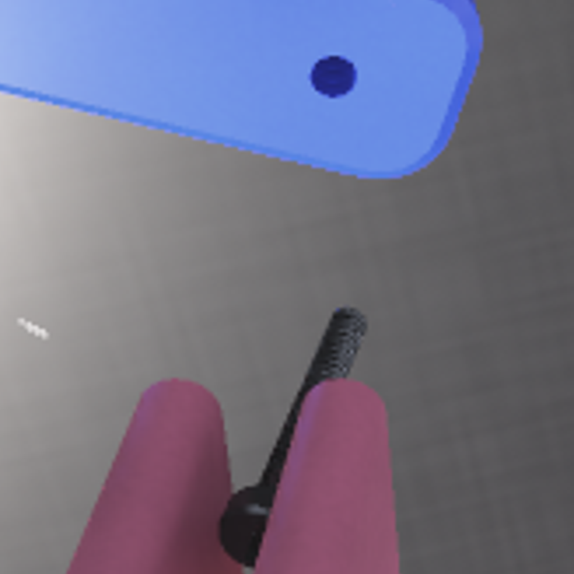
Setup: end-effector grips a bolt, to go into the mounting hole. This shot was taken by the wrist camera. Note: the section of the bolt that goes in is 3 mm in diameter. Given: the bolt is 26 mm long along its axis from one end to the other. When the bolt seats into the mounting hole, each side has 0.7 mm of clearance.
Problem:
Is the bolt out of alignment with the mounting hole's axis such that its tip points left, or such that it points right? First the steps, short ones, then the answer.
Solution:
Tip at (349, 321)
20 mm back along its center line: (279, 487)
If it were straight, that would be at (362, 477)
The difference has a component of 83.9 px left
At about 14.63 px/mm, that's 83.9 / 14.63 = 5.7 mm
Its back end leans asin(5.7 / 20) = 17° that way, so its tip points right
So: Right

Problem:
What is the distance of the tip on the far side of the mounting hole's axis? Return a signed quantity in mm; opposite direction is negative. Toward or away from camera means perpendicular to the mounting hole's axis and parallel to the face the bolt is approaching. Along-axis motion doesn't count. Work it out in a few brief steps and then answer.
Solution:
Tip at (349, 321), mounting hole at (333, 76)
Gap along the axis ≈ 33.5 mm
Pushed straight in, it lands at (333, 127)
Its miss has a component of 50.8 px away from the camera
Scale that way ≈ 9.52 px/mm
Offset = 50.8 / 9.52 = 5.3 mm
So: +5.3
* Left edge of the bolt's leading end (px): (331, 319)
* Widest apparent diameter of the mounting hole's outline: 47 px
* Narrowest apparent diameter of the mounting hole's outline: 41 px
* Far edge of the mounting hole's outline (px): (335, 97)
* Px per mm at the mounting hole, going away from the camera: 9.7
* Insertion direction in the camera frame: [-0.19, -0.46, 0.87]
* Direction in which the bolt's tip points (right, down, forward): [0.10, -0.49, 0.86]
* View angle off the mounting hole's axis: 26°
